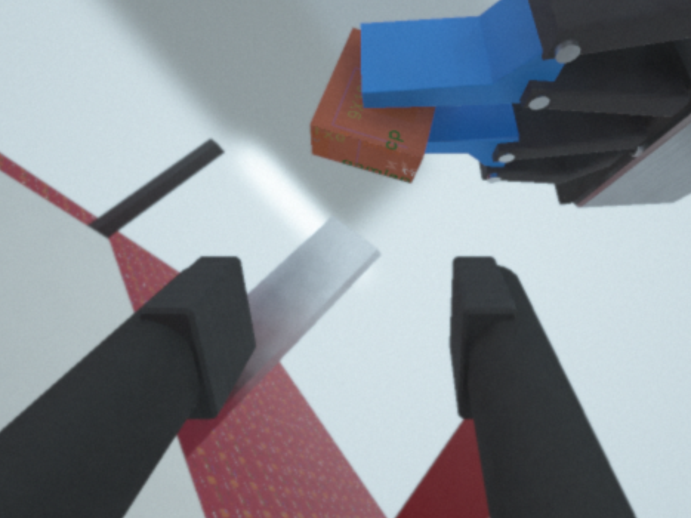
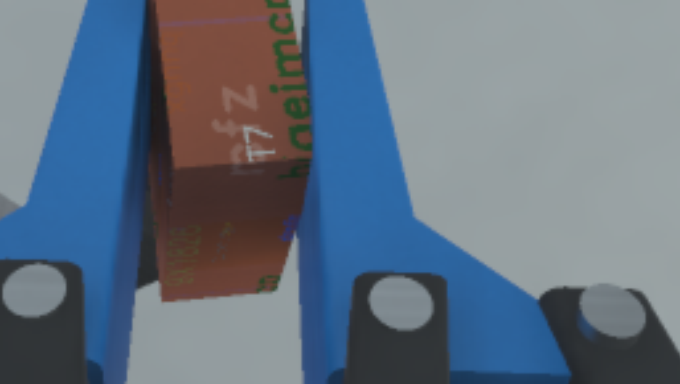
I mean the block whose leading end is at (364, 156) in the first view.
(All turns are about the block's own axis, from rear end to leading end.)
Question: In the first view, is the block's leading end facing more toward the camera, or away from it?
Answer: Toward
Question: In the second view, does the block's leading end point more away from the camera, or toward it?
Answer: Away
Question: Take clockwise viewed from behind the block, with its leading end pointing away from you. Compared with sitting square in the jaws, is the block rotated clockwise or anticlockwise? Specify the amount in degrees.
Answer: Anticlockwise, 9°
